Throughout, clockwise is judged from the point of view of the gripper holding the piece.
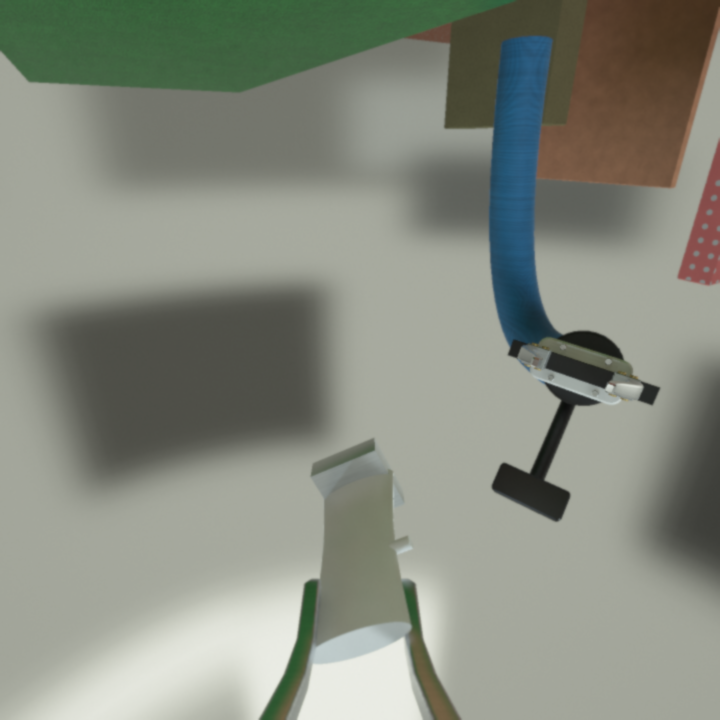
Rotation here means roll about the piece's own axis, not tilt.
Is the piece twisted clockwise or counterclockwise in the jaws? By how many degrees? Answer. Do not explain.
Counterclockwise, 26°
